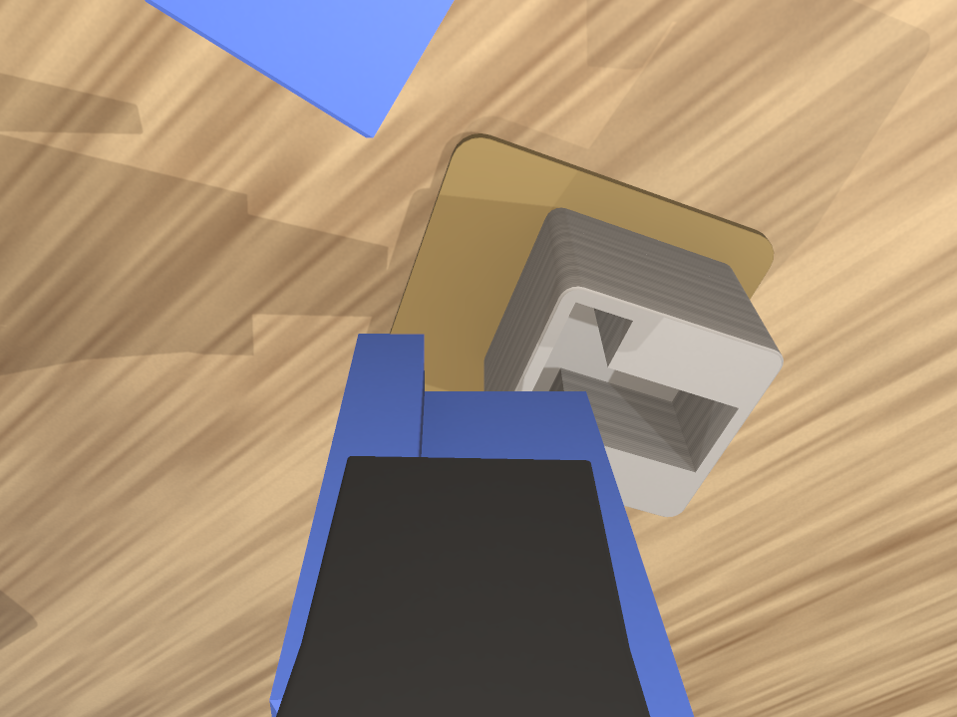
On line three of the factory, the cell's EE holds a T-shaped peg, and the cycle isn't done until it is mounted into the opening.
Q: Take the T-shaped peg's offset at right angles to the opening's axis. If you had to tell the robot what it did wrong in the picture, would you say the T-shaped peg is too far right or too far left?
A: I'd say it's too far left.
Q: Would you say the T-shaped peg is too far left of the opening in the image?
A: Yes
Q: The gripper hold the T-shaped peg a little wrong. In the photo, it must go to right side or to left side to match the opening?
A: Right side
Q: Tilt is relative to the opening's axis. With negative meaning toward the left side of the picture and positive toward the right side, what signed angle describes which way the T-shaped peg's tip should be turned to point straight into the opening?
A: +3°
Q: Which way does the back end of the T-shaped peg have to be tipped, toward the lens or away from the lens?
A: Away from the lens
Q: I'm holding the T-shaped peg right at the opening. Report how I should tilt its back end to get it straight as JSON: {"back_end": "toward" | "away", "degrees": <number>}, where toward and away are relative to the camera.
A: {"back_end": "away", "degrees": 7}
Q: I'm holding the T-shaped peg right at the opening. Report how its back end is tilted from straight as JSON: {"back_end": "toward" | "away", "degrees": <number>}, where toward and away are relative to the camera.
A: {"back_end": "toward", "degrees": 7}
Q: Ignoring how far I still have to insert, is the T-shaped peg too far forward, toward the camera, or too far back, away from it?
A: It's too far forward.
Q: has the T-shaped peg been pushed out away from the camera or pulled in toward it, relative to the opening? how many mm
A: pulled in toward the camera, 9.0 mm
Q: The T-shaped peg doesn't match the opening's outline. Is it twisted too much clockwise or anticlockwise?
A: anticlockwise
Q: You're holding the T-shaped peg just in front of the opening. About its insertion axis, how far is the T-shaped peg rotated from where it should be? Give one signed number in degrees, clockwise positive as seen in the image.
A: -19°
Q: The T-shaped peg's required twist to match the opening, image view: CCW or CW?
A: CW
